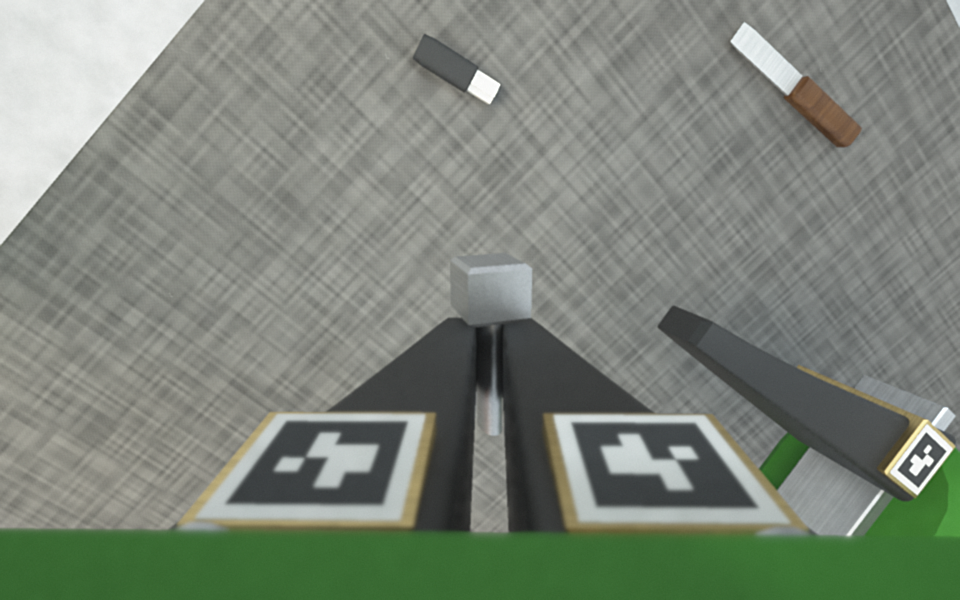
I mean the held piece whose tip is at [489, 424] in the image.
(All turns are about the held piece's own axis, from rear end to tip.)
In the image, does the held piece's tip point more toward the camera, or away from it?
Away
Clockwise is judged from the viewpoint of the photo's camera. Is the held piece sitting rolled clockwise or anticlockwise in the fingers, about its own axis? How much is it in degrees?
19° anticlockwise
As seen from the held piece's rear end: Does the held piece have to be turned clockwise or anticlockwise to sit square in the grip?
Clockwise
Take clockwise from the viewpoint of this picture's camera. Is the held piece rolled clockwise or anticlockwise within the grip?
Anticlockwise
